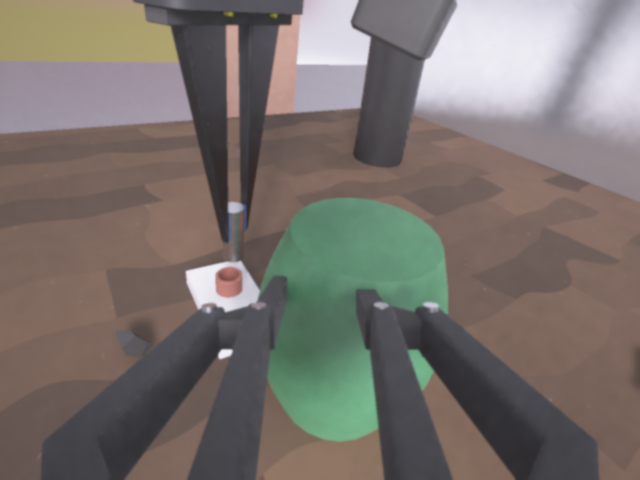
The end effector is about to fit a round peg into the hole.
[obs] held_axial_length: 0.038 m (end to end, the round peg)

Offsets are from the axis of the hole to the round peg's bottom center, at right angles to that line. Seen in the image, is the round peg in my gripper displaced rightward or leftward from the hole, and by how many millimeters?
Rightward, 3.4 mm

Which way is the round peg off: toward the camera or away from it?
Toward the camera, 2.5 mm.
